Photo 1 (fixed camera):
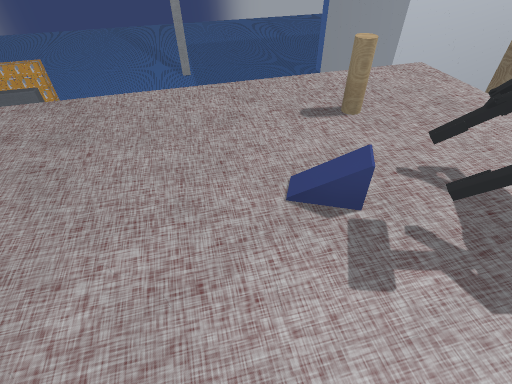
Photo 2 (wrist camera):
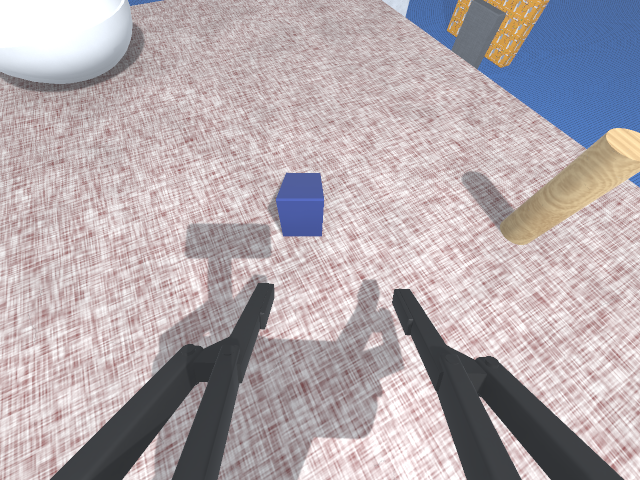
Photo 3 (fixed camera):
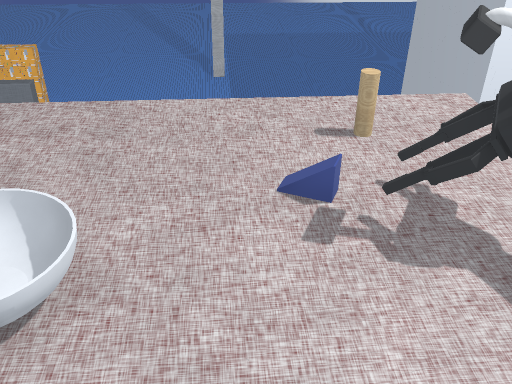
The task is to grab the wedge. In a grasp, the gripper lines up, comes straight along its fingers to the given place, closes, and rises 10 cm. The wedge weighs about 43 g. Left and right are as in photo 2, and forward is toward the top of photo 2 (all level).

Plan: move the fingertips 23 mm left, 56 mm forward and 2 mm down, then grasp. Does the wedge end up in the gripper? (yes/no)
yes

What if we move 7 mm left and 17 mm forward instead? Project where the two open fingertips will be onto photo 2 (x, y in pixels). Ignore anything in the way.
[264, 263] and [377, 268]

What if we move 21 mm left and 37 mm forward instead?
[246, 234] and [352, 238]

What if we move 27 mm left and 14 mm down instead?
[233, 297] and [343, 301]
